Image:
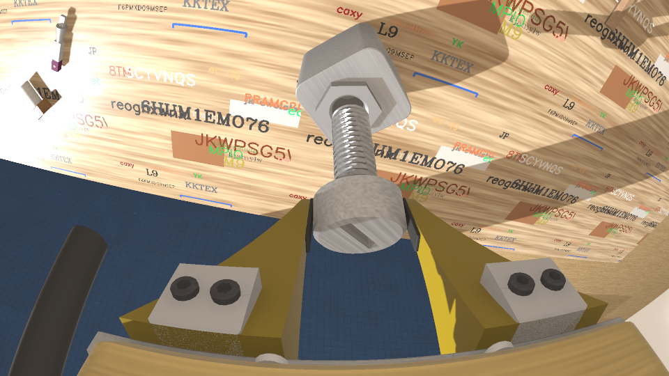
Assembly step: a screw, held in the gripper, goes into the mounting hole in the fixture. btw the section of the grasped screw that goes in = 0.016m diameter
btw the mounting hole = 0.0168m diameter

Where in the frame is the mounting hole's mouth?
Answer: (348, 111)
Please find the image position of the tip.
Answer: (350, 117)
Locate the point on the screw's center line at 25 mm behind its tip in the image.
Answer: (354, 164)
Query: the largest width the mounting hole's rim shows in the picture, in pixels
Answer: 34
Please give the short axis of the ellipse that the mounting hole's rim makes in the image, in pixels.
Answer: 28
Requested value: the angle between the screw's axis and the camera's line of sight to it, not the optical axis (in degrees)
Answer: 44
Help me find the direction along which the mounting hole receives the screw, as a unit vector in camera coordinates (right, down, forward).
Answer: [0.00, -0.70, 0.71]
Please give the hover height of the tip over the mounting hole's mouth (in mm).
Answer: 23.7
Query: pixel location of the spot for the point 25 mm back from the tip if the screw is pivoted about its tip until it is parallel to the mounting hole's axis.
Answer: (352, 154)
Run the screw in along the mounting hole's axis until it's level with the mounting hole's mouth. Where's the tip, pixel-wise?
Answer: (348, 91)
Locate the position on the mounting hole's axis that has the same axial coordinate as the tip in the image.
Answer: (350, 139)
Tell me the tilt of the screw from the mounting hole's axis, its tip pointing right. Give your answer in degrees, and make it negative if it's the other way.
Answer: -1
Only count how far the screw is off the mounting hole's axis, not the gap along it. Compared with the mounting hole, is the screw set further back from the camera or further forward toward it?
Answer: Further forward
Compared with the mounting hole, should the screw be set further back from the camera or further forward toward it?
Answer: Further back
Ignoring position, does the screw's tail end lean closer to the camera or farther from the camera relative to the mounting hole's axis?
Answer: Farther
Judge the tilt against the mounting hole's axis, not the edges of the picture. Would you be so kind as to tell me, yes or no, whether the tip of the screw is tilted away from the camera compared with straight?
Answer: No
